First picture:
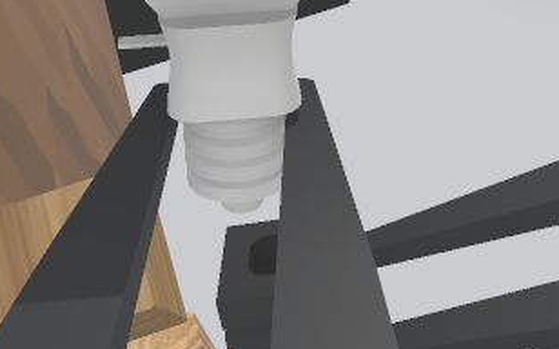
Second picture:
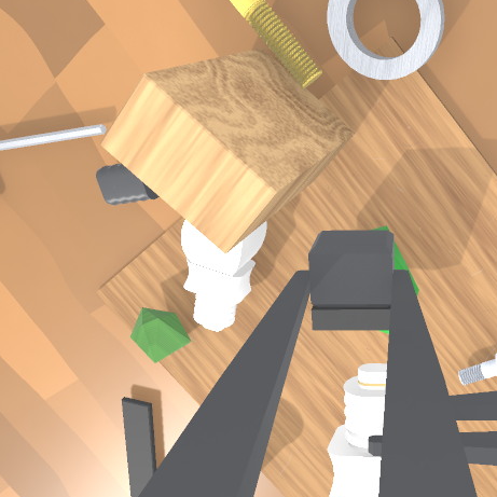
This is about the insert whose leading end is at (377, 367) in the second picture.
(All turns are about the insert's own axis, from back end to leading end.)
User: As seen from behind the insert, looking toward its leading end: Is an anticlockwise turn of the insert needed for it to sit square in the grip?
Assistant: No
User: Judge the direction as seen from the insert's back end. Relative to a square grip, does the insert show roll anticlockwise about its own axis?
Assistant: Yes
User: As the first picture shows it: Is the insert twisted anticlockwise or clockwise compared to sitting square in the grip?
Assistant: Anticlockwise
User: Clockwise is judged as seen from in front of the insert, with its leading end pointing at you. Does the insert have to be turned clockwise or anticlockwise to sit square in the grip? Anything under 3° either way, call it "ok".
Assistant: Anticlockwise
